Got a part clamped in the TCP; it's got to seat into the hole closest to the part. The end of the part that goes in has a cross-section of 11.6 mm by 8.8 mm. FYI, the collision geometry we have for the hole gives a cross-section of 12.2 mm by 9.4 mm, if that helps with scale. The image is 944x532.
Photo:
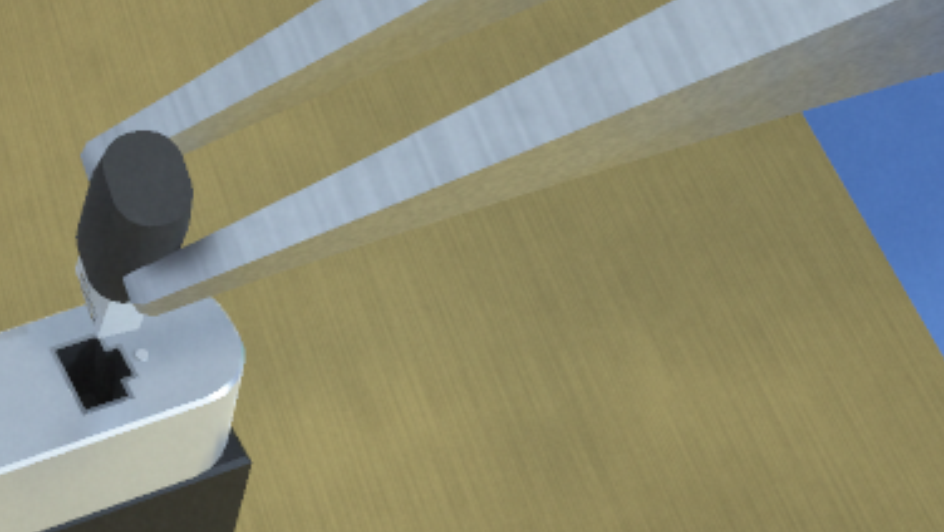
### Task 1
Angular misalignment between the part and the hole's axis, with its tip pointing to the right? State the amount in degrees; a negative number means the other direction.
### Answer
-6

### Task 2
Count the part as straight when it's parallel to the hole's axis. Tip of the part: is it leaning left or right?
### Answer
Left.

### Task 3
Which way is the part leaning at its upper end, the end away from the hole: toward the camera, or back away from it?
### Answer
Toward the camera

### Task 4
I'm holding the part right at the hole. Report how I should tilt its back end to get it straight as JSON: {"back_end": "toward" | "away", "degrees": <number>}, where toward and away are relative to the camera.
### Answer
{"back_end": "away", "degrees": 13}

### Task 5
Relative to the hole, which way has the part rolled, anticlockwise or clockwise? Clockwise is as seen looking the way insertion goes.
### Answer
clockwise

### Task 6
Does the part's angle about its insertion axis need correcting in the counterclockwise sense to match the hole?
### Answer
Yes.

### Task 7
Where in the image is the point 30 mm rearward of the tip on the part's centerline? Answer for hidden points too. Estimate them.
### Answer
(139, 202)

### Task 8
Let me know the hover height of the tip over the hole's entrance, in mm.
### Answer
11 mm

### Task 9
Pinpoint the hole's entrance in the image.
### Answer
(91, 372)

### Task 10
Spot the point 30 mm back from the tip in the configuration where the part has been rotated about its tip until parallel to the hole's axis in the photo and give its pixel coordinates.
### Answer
(118, 157)

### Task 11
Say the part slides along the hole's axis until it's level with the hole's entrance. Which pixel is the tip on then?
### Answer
(102, 343)

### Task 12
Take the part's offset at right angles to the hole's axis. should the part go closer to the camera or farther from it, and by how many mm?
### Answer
closer to the camera, 6 mm

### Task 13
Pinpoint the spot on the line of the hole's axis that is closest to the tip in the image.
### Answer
(94, 330)
